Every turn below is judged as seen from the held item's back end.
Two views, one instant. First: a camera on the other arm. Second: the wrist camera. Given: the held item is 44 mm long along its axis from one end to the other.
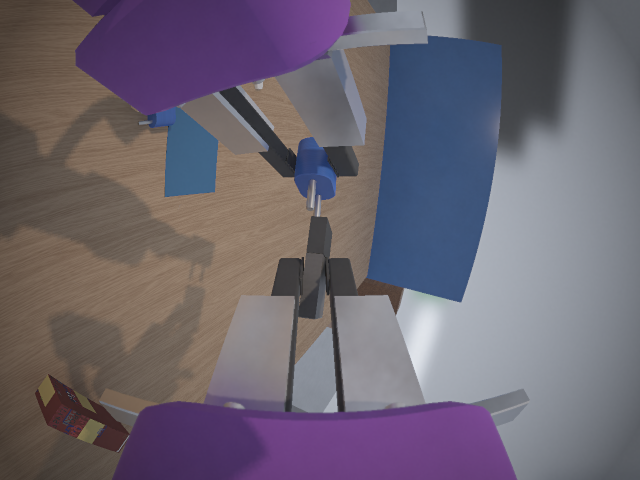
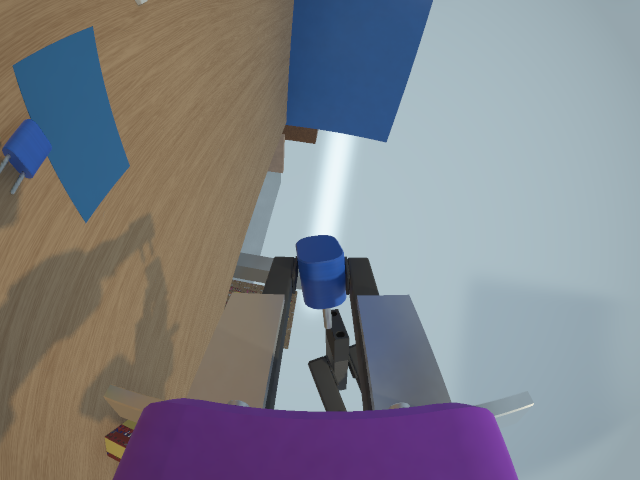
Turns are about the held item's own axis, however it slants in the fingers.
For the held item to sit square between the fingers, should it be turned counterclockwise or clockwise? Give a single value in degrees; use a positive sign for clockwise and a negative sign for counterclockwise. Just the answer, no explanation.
+9
